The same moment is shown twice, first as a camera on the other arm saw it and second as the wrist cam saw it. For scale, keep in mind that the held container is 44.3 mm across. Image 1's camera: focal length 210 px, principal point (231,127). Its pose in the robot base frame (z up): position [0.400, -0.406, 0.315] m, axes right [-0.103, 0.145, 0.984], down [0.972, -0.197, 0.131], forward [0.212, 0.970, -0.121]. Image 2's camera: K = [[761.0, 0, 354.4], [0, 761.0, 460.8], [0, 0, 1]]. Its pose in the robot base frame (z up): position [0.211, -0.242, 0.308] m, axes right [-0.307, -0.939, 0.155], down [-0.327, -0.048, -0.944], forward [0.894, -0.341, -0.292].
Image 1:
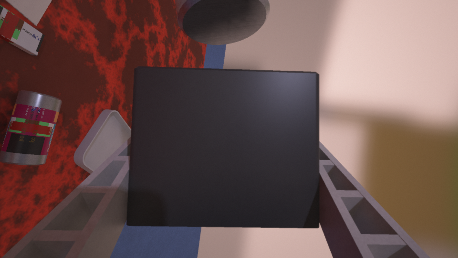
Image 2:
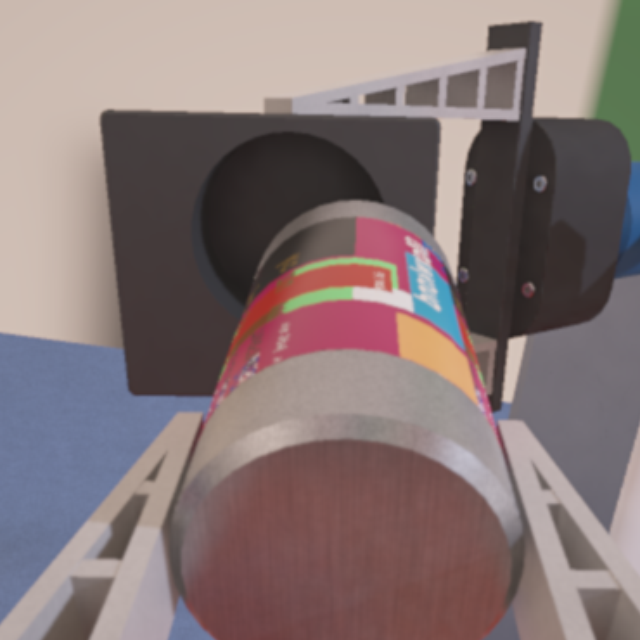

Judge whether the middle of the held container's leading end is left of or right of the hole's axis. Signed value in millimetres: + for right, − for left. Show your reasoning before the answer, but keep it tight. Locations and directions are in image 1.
Leading end at (224,23), hole at (239,90)
Gap along the axis ≈ 29.0 mm
Pushed straight in, it lands at (223,83)
Its miss has a component of 16.4 px left
Scale that way ≈ 1.95 px/mm
Offset = 16.4 / 1.95 = 8.4 mm
=> -8.4
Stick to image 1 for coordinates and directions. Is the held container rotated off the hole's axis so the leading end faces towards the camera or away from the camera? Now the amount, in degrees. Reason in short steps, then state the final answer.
Leading end at (224,23)
10 mm back along its center line: (221,4)
If it were straight, that would be at (225,3)
The difference has a component of 0.6 px away from the camera
At about 1.32 px/mm, that's 0.6 / 1.32 = 0.5 mm
Its rear end leans asin(0.5 / 10) = 3° that way, so its leading end points towards the camera
=> Towards, 3°
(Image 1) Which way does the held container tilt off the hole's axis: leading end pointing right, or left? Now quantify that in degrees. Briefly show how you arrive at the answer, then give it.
Leading end at (224,23)
10 mm back along its center line: (221,4)
If it were straight, that would be at (225,3)
The difference has a component of 3.3 px left
At about 2.05 px/mm, that's 3.3 / 2.05 = 1.6 mm
Its rear end leans asin(1.6 / 10) = 9° that way, so its leading end points right
=> Right, 9°
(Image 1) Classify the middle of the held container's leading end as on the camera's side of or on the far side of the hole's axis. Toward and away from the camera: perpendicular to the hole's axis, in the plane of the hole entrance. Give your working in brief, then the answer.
Leading end at (224,23), hole at (239,90)
Gap along the axis ≈ 29.0 mm
Pushed straight in, it lands at (223,83)
Its miss has a component of 7.4 px towards the camera
Scale that way ≈ 0.48 px/mm
Offset = 7.4 / 0.48 = 15.4 mm
=> Camera's side
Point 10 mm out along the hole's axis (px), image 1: (240,72)
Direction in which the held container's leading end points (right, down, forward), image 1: [0.14, 0.99, -0.10]
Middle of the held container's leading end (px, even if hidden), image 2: (355,299)
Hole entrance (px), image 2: (291,239)
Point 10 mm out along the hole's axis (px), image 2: (289,245)
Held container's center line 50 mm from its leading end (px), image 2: (351,411)
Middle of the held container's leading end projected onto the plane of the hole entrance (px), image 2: (350,275)
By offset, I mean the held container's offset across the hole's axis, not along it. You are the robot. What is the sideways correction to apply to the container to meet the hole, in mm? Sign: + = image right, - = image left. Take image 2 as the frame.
-15.0 mm
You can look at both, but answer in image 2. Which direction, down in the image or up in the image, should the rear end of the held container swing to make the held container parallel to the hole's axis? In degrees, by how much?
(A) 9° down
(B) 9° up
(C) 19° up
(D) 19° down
B
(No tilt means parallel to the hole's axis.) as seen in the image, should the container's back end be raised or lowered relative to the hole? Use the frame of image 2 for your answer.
it should be raised.
